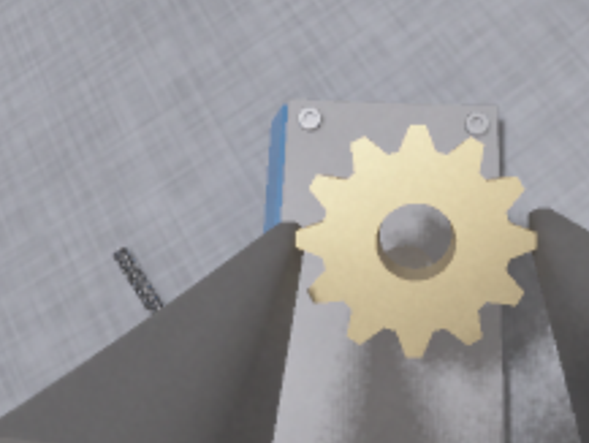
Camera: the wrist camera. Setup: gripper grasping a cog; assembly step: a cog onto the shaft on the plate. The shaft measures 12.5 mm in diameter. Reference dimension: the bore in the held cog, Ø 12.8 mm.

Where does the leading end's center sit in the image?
x=415, y=234
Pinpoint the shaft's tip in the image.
x=405, y=274
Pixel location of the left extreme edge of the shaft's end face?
x=374, y=274
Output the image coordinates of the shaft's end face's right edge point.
x=436, y=274
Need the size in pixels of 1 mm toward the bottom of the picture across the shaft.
4.7
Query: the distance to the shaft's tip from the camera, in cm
18.9 cm
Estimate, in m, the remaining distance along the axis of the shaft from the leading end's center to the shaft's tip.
Hard to tell from nearly end-on: about 0.0110 to 0.0310 m. A look from the side would settle it.
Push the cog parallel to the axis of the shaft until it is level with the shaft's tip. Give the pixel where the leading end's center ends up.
x=405, y=253
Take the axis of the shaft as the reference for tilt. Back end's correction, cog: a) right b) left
a
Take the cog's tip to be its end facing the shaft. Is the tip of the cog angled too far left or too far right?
Too far right
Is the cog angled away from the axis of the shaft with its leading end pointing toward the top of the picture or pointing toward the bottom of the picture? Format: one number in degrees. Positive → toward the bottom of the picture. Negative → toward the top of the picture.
-14
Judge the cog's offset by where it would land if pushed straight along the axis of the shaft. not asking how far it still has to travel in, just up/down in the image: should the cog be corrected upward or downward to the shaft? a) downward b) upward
a
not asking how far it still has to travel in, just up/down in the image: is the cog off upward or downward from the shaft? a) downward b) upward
b
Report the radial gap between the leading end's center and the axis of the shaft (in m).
0.0044
